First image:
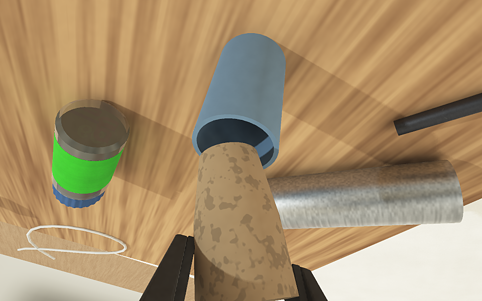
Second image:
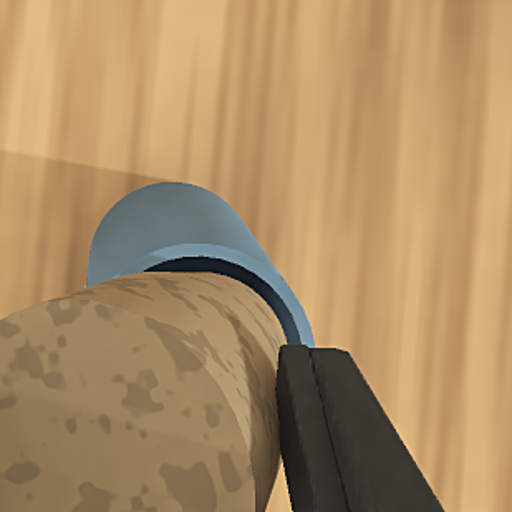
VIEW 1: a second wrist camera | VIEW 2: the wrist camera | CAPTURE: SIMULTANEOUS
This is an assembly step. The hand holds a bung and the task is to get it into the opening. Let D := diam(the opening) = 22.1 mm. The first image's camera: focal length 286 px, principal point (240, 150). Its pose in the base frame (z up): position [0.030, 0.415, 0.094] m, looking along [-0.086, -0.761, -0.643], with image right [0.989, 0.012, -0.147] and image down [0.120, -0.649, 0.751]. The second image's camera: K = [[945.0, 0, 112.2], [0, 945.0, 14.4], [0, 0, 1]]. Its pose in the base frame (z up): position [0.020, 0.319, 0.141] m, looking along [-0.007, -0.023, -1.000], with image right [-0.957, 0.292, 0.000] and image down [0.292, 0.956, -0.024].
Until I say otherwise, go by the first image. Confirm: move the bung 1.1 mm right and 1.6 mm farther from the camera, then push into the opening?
No. That move goes the wrong way. Tilt the bung's back end 17.6° left and 8.5° closer to the camera, pivoting on its tip. Shift the bung 1.1 mm right and 1.6 mm closer to the camera. Then push it straight in.
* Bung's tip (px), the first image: (228, 157)
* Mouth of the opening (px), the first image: (234, 147)
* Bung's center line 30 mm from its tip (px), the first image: (243, 271)
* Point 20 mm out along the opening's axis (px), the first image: (221, 209)
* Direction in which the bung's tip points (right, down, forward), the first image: [-0.13, -0.86, 0.49]
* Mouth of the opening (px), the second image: (197, 363)
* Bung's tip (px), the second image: (207, 355)
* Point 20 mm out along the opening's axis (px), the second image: (218, 446)
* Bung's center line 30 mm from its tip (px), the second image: (113, 448)
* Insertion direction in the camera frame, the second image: [0.00, 0.02, 1.00]
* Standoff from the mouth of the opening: 2.9 mm
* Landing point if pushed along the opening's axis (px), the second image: (205, 346)
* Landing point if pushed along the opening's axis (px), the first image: (230, 149)
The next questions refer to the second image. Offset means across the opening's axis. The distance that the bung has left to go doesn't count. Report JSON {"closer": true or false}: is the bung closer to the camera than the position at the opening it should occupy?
{"closer": true}
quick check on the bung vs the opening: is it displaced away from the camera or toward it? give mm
toward the camera, 1.4 mm
